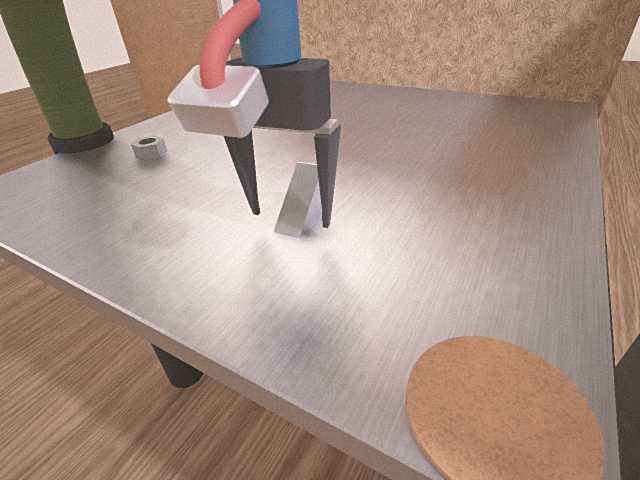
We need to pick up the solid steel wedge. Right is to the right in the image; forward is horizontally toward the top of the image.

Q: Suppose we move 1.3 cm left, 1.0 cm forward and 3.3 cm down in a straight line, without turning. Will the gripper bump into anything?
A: Yes
